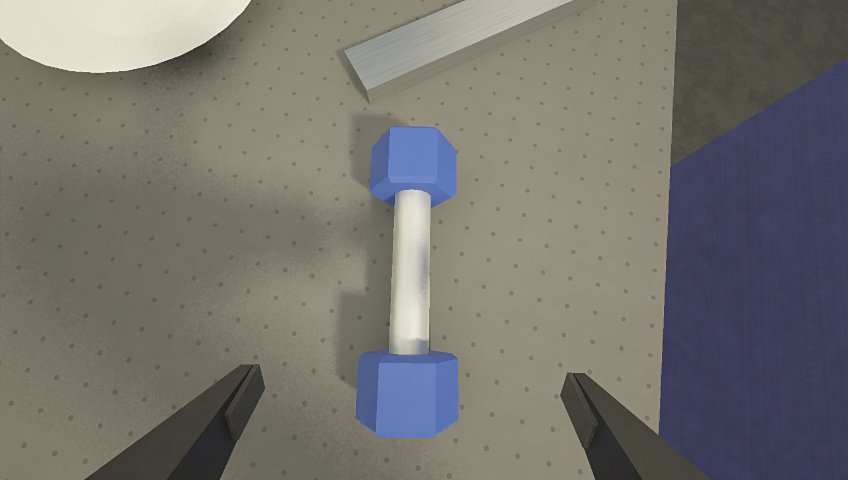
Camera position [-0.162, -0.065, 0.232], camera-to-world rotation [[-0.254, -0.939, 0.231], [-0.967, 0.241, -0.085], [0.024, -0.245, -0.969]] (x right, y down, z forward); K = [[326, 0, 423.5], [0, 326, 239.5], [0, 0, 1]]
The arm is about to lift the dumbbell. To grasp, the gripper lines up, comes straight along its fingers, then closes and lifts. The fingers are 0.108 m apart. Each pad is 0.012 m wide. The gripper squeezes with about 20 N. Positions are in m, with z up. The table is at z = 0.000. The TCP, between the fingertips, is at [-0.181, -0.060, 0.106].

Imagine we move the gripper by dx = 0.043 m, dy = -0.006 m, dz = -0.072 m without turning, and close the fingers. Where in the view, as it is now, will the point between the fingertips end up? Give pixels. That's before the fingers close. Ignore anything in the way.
[407, 283]

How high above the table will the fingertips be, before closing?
0.034 m

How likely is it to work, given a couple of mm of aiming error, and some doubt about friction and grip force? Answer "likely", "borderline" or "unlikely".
unlikely

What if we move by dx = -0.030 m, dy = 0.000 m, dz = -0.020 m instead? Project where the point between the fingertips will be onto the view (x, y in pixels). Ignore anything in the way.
[432, 448]

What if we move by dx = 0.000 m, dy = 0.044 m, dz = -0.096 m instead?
[347, 373]

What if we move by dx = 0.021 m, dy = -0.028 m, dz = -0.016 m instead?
[466, 304]

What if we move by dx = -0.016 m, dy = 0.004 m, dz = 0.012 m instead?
[414, 442]

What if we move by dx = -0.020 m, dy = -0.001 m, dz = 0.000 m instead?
[431, 440]

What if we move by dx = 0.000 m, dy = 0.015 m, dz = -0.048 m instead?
[385, 371]

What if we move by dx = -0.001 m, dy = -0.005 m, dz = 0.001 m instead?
[427, 380]

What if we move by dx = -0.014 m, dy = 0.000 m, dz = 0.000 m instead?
[423, 420]
